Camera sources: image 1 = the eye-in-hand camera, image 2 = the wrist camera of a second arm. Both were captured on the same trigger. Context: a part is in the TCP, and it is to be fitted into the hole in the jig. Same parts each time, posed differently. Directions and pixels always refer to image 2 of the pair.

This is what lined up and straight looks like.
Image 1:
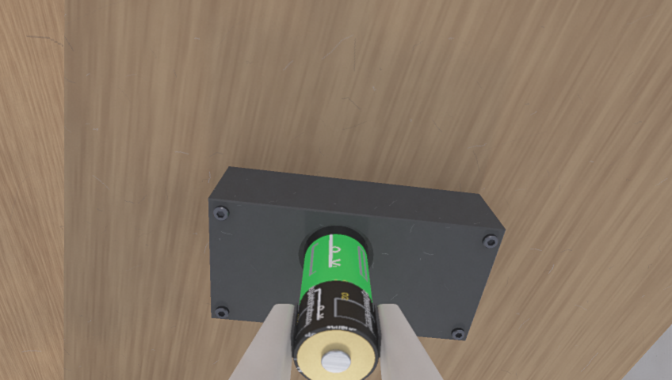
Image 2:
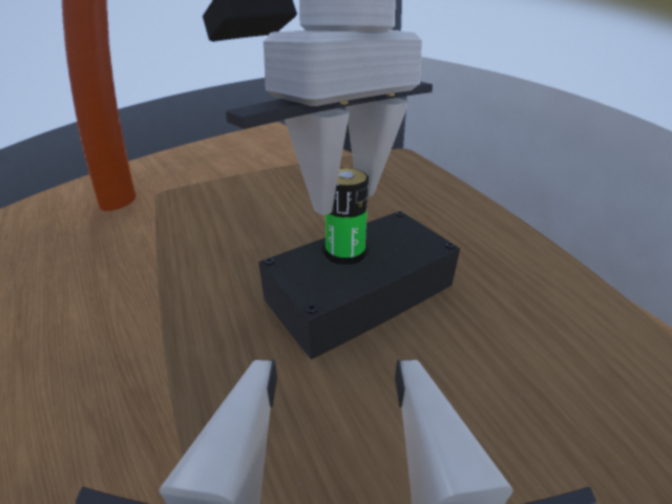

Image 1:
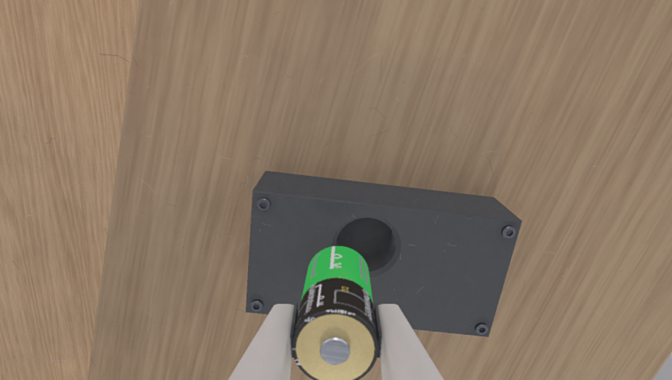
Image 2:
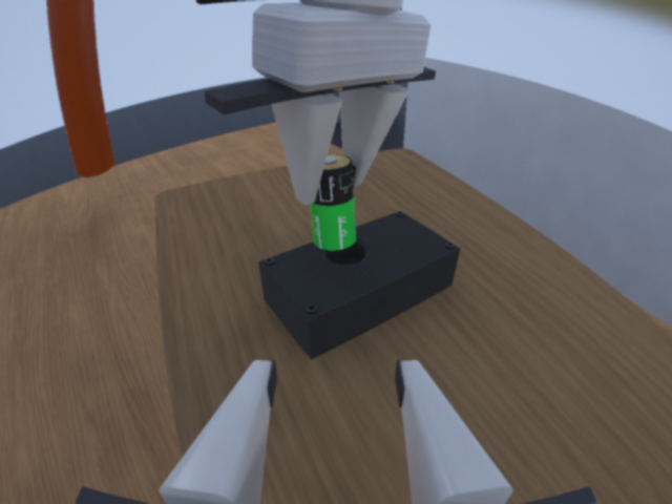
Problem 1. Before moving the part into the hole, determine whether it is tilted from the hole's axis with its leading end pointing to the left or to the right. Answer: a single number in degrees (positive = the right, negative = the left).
+4
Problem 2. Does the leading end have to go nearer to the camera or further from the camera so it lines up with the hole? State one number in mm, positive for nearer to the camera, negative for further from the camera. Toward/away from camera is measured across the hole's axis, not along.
-12
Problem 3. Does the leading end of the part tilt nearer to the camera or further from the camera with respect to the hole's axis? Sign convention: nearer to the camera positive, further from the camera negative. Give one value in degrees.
+2
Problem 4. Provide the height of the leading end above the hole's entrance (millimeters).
16

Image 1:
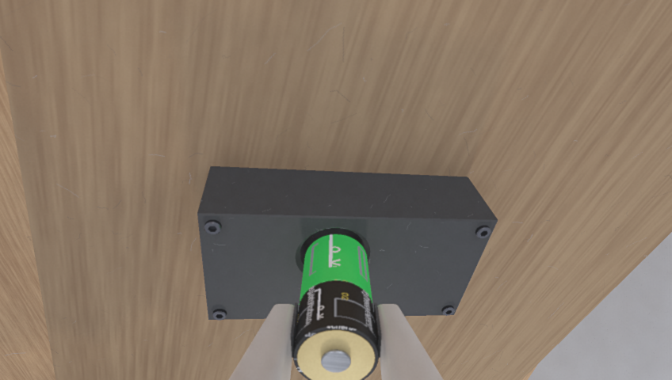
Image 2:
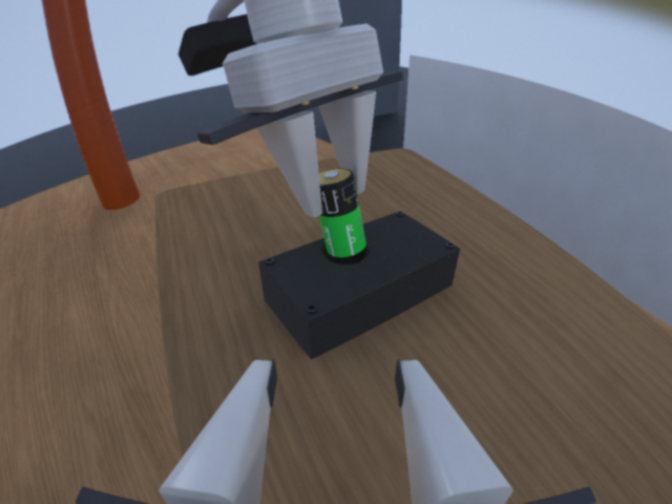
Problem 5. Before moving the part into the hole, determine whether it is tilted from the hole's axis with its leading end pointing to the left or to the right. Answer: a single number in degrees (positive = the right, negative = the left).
+11
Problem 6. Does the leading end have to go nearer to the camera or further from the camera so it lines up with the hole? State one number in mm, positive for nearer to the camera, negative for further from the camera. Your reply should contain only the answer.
+1
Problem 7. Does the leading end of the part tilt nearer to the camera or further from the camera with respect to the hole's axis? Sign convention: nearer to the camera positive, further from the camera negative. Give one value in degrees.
+3
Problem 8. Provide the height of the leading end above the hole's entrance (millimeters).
3

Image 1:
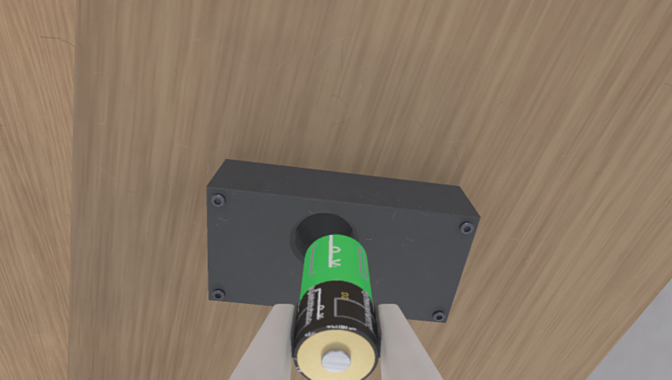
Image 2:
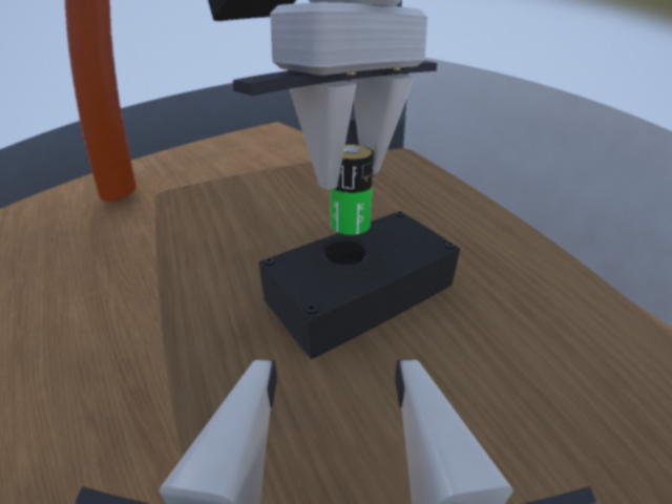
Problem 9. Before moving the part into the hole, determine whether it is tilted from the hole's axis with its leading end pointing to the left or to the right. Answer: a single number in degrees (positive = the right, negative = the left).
0
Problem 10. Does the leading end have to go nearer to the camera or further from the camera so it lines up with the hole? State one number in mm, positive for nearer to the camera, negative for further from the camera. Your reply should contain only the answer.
+5
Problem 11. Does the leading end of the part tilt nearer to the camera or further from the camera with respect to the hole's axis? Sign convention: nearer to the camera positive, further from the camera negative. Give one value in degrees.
0
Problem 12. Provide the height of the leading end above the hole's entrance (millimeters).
17
